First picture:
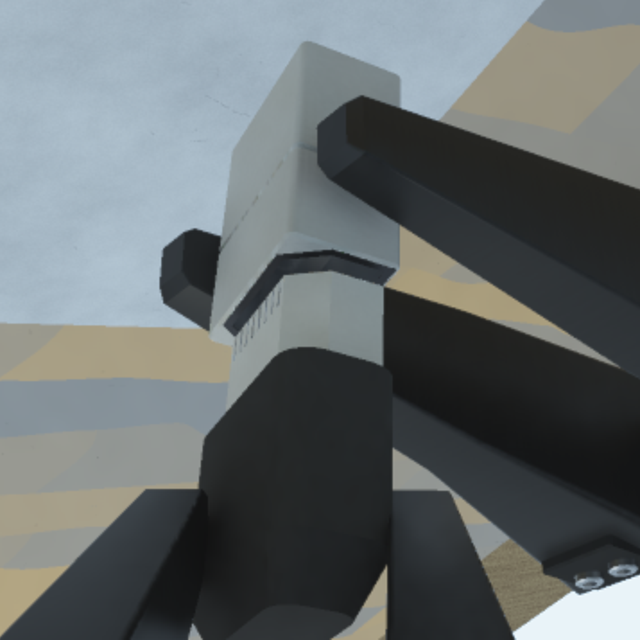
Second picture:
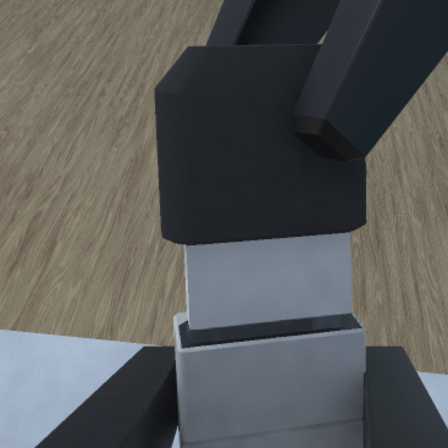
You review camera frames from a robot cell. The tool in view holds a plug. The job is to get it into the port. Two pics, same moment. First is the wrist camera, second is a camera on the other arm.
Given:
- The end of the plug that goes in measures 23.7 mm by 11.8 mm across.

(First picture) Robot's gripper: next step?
It's lined up and straight, so slide it straight in.
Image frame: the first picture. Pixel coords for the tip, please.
[300, 319]
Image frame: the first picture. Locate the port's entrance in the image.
[300, 306]
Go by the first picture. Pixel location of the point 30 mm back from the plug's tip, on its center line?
[285, 546]
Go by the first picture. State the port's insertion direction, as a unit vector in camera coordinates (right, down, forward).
[0.01, -0.77, 0.64]
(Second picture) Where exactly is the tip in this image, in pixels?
[266, 308]
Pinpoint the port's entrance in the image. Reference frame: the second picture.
[266, 320]
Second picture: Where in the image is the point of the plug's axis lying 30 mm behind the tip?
[260, 113]
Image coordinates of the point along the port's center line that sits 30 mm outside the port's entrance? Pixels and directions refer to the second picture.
[260, 126]
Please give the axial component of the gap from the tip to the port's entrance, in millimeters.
1.9 mm
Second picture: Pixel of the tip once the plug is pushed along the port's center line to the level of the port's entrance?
[266, 320]
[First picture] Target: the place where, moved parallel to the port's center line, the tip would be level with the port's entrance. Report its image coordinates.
[301, 306]
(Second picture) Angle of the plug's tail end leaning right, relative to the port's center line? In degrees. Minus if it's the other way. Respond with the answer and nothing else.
0
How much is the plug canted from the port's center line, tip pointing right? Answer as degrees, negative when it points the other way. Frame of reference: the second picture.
0
